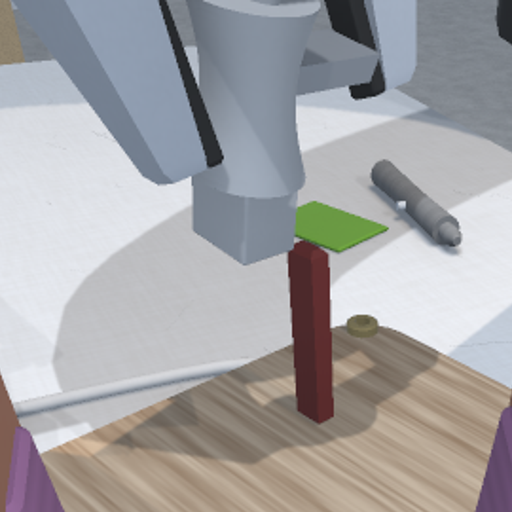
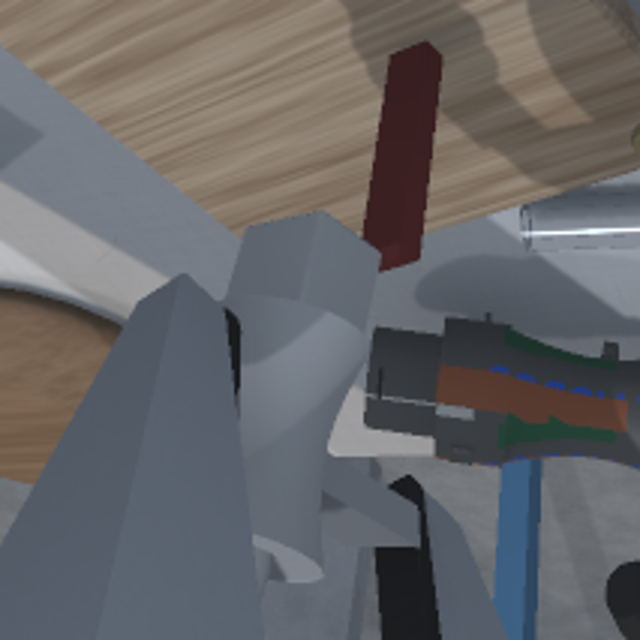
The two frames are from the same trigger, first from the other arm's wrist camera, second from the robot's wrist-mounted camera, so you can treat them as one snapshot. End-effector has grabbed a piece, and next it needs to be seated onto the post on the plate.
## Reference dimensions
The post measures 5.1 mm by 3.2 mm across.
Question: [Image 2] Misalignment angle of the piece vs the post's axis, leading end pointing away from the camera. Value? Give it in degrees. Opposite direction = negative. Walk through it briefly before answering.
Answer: Leading end at (313, 239)
20 mm back along its center line: (257, 461)
If it were straight, that would be at (273, 453)
The difference has a component of 14.3 px farther from the camera
At about 5.38 px/mm, that's 14.3 / 5.38 = 2.7 mm
Its back end leans asin(2.7 / 20) = 8° that way, so its leading end points closer to the camera
Answer: -8
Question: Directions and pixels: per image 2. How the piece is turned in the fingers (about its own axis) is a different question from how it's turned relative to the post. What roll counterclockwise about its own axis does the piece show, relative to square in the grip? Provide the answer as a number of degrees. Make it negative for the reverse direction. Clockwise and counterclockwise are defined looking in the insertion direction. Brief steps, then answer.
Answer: Across its leading end, its midline runs from (282, 216) to (343, 260)
Square in the fingers, that would run from (282, 217) to (343, 260)
So it's rolled about 0°
Answer: 0
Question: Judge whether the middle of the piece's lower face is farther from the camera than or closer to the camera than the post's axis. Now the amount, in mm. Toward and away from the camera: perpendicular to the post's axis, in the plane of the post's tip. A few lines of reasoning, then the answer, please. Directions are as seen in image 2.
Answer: Image 2: leading end at (313, 239), post at (388, 264)
Image 1: leading end at (243, 240), post at (307, 245)
Let g be the gap along the axis, d the offset away from image 2's camera, and s the offset to the right in image 2
s ≈ -7.2 mm
In image 2 it looks -1.1 mm out along the axis: 0.85 g + 0.53 d + 0.02 s = -1.1
In image 1 it looks -8.0 mm across the axis (right is positive): 1.0 d + 0.06 s = -8.0
Solving: g = 3.6 mm, d = -7.6 mm
Answer: 7.6 mm closer
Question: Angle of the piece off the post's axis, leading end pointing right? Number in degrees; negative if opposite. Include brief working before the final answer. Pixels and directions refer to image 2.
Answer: Leading end at (313, 239)
20 mm back along its center line: (257, 461)
If it were straight, that would be at (273, 453)
The difference has a component of 15.8 px left
At about 12.47 px/mm, that's 15.8 / 12.47 = 1.3 mm
Its back end leans asin(1.3 / 20) = 4° that way, so its leading end points right
Answer: 4
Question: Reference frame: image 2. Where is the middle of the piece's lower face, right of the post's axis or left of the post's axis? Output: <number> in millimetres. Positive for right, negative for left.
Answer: -7.2
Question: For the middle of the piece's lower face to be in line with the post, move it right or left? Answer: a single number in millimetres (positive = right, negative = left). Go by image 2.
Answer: 7.2
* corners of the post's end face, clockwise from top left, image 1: (294, 243), (303, 239), (320, 248), (311, 251)
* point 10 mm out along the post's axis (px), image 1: (303, 167)
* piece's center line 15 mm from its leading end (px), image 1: (247, 114)
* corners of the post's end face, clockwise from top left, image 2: (369, 264), (398, 256), (407, 264), (378, 272)
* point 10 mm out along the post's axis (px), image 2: (375, 360)
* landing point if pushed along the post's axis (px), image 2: (319, 206)
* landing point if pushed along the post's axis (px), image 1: (245, 268)
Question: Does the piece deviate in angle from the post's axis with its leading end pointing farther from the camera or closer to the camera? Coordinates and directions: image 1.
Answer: farther
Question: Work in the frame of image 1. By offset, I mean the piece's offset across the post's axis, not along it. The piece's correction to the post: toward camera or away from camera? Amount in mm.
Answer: Away from camera, 6.5 mm.
